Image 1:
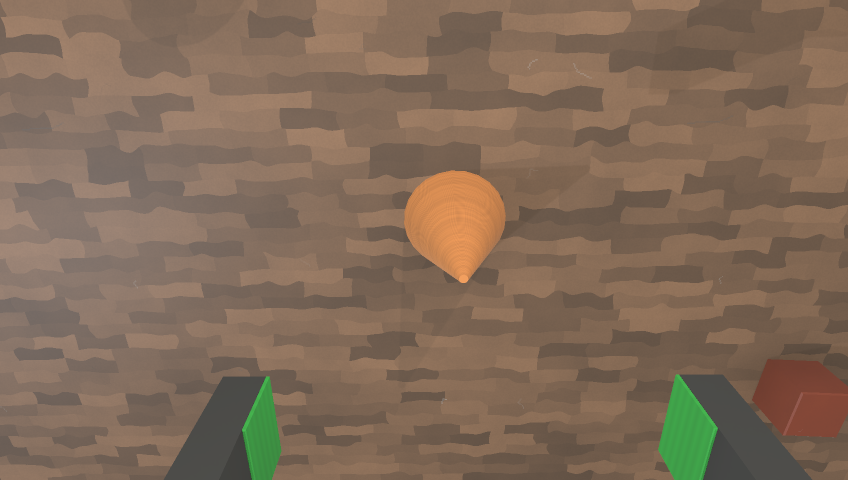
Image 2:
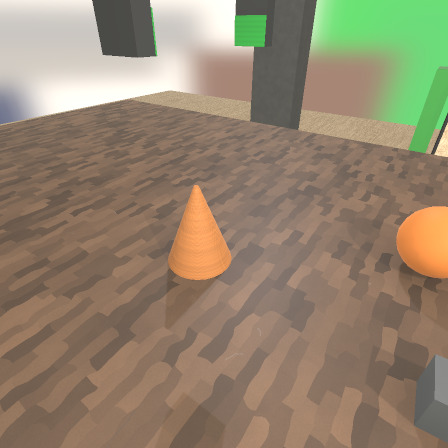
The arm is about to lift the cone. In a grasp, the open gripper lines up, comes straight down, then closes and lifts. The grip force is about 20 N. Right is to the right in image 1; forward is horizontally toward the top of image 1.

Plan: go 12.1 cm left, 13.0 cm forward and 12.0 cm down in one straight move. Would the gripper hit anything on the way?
Yes.
